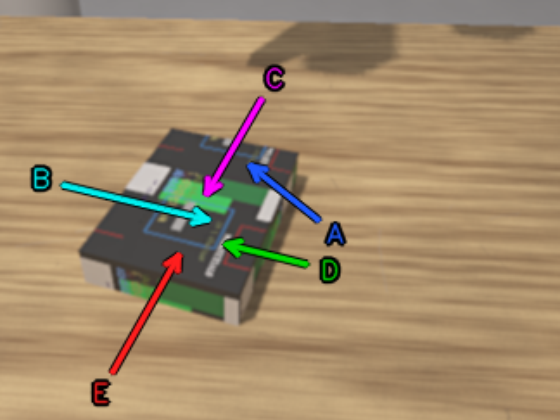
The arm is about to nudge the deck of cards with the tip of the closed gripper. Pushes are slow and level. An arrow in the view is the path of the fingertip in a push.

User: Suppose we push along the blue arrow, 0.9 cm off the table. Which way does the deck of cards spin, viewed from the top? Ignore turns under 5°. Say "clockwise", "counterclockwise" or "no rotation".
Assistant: counterclockwise
